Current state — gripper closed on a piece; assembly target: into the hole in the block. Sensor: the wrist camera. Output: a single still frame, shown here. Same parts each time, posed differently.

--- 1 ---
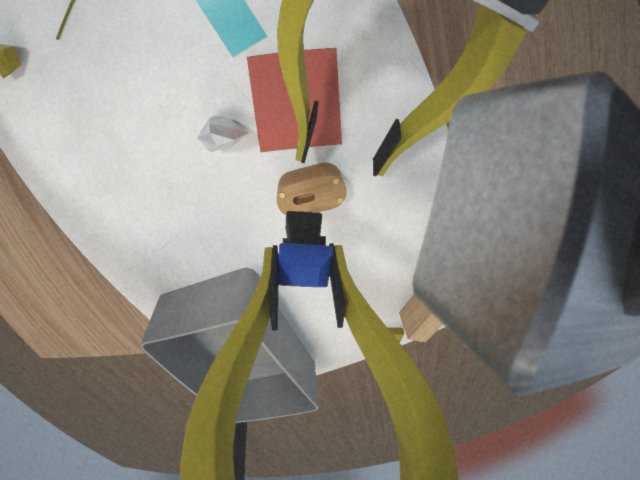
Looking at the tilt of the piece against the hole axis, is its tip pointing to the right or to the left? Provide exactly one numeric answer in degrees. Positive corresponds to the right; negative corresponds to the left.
1
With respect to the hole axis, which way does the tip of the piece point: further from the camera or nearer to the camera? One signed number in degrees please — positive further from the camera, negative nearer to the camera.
3
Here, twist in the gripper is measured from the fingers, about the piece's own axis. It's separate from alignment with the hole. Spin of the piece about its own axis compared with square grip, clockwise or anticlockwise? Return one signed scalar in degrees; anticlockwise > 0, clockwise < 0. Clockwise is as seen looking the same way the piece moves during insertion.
-5
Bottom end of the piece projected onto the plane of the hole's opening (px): (302, 193)
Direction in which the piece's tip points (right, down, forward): [-0.04, -0.52, 0.85]

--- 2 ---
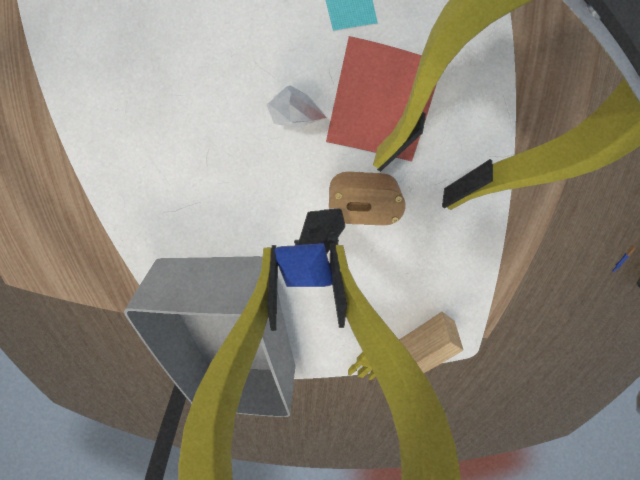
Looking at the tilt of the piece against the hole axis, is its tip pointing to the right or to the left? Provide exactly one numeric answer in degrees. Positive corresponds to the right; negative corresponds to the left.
12
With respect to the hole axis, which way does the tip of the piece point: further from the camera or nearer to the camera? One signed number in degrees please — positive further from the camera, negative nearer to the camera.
2
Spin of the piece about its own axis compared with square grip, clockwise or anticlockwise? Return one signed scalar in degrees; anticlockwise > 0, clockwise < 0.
16
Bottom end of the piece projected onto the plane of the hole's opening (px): (330, 203)
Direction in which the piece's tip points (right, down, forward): [0.27, -0.55, 0.79]
